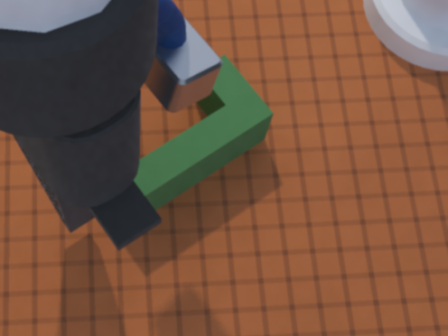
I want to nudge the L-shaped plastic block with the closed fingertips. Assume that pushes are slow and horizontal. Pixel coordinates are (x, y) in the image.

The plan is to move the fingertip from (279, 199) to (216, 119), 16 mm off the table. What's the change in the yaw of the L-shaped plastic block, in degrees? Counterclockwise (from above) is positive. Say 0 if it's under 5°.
28
